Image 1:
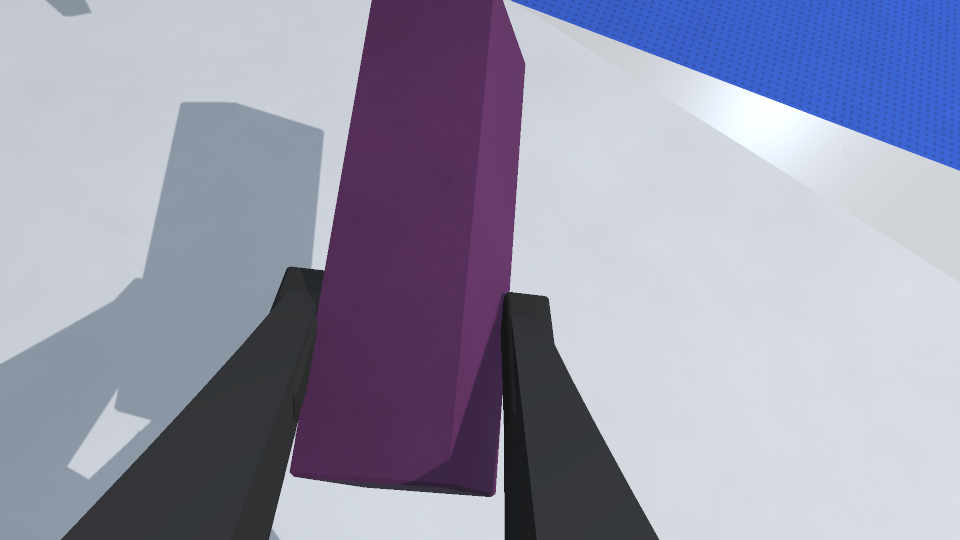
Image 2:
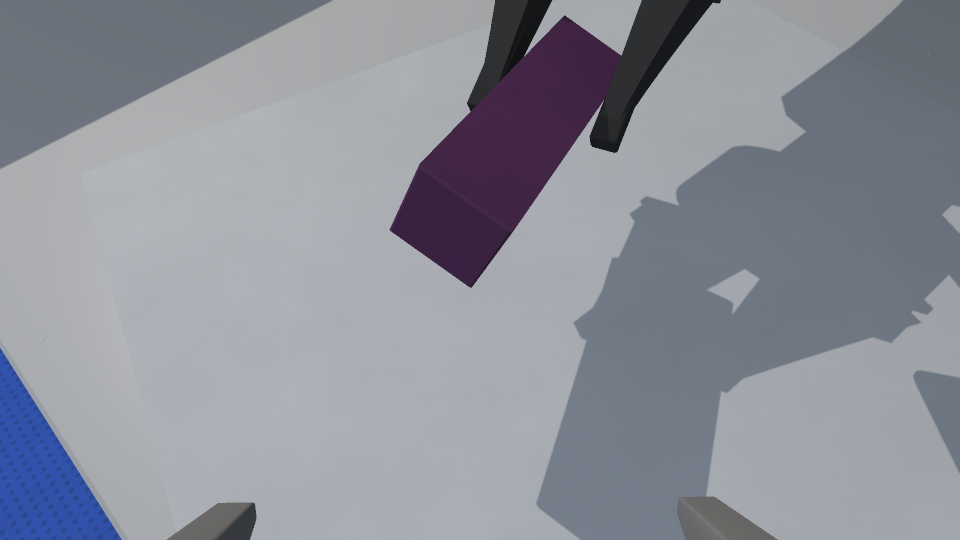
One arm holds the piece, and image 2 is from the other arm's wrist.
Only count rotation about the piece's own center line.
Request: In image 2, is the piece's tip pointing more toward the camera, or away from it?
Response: toward

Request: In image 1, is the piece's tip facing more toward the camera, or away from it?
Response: away

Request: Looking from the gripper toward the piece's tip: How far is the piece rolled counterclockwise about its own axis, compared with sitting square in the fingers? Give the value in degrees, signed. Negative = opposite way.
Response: 24
